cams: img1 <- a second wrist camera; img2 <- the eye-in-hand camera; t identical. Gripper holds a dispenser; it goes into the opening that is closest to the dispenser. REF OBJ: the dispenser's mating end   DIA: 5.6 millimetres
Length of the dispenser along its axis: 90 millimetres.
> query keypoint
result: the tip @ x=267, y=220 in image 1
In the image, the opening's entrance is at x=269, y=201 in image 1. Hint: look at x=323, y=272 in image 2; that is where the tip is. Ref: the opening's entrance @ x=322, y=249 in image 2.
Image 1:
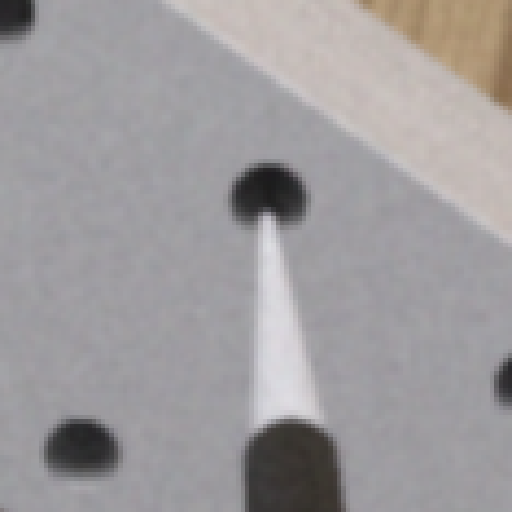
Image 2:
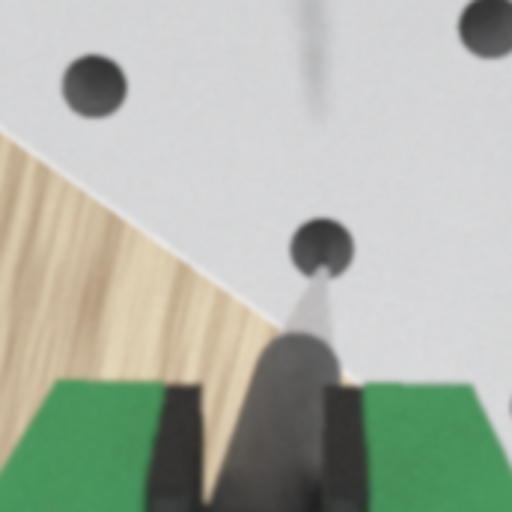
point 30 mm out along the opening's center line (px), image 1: x=262, y=312
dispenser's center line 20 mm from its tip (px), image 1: x=276, y=319
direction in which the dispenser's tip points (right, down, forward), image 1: [-0.05, -0.38, 0.93]
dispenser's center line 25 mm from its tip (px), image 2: x=310, y=323
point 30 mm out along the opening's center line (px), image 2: x=325, y=340
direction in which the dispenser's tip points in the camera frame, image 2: [0.06, -0.10, 0.99]
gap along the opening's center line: 7.0 mm
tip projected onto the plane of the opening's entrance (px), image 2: x=322, y=252
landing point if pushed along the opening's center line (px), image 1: x=268, y=196
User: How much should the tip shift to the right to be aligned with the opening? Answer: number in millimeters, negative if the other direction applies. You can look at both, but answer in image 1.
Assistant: 0.1
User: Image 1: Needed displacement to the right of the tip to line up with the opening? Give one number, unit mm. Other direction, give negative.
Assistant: 0.1
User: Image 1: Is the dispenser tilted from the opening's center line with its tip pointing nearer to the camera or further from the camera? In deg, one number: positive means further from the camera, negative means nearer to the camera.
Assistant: -5
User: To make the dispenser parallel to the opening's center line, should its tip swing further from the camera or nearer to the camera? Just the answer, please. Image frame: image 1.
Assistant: further
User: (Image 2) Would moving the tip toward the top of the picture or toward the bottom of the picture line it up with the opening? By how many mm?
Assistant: 0.4 mm up
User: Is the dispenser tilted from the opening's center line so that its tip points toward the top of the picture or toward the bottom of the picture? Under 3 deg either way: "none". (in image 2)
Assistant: down
